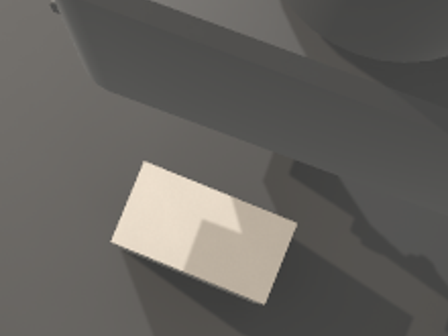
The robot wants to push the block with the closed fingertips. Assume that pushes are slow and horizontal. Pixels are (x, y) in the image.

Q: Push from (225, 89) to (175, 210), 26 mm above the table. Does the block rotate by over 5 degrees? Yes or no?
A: Yes
